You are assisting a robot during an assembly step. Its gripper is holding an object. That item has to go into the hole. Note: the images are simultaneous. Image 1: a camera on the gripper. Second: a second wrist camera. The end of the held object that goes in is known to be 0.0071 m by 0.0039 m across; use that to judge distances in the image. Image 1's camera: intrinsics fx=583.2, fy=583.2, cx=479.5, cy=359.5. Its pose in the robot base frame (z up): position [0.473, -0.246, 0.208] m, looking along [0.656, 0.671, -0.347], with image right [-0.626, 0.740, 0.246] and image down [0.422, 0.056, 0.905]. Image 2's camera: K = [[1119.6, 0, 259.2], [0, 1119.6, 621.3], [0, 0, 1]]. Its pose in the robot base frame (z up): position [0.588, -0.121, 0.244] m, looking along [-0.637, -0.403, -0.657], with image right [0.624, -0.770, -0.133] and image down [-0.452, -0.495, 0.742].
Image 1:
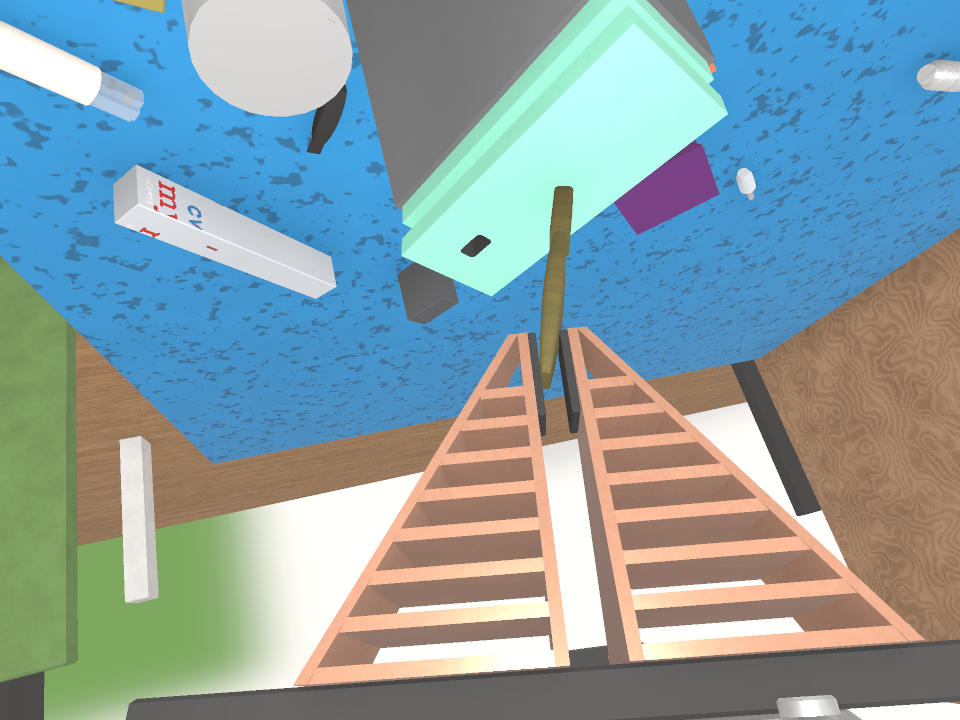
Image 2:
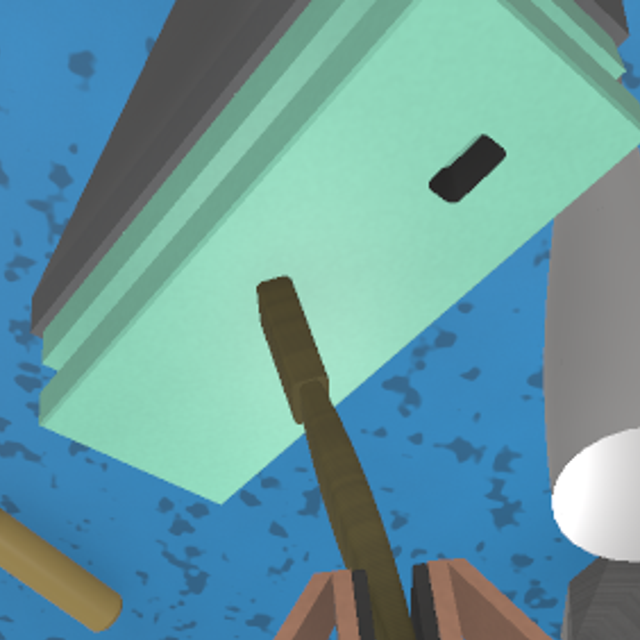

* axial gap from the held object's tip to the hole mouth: 0.8 mm
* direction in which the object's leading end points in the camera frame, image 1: [0.15, -0.80, 0.59]
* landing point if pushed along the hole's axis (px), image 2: (274, 295)
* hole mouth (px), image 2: (466, 169)
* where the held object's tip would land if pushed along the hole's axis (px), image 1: (563, 196)
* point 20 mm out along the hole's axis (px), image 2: (504, 313)
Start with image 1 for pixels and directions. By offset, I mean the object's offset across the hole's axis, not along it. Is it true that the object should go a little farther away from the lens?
Yes
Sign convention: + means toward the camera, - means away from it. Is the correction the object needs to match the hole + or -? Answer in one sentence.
The correction is -.
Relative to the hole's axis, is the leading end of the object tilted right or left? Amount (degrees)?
right, 10°
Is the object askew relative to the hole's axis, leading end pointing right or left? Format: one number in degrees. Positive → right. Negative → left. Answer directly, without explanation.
10
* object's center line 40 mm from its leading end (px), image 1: (548, 349)
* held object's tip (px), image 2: (275, 300)
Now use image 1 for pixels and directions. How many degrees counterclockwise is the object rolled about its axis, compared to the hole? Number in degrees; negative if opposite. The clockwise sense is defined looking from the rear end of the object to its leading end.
44
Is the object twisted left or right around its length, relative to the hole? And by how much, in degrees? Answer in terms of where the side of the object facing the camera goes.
left, 44°
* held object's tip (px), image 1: (563, 199)
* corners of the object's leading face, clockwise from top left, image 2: (255, 282), (290, 272), (294, 317), (260, 326)
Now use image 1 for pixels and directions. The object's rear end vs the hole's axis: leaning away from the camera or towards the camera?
towards
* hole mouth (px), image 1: (475, 246)
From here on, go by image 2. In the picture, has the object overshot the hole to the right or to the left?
It has overshot to the left.
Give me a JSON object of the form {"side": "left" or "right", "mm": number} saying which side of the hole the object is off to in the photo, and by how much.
{"side": "left", "mm": 21.2}
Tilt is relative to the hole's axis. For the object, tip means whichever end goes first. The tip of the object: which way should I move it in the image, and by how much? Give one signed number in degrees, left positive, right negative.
-10°
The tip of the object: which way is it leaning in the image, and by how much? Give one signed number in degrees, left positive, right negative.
10°
